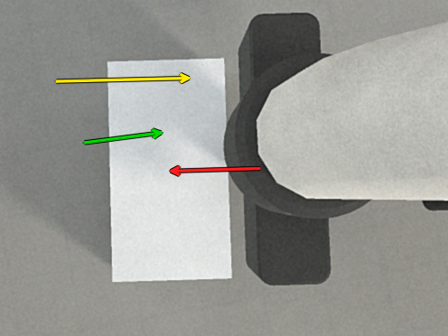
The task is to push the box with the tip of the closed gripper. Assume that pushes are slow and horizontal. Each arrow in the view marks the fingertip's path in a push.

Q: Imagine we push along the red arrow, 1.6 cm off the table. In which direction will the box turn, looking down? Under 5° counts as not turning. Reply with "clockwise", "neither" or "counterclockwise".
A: neither
